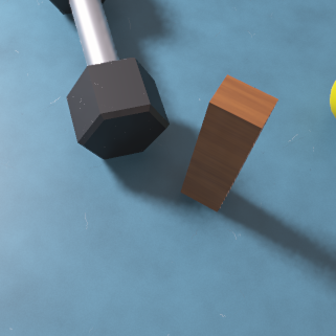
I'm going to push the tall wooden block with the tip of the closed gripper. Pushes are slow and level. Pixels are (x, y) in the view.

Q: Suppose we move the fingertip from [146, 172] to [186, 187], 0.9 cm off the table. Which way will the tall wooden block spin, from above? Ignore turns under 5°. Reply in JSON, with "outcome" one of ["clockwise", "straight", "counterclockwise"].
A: {"outcome": "counterclockwise"}
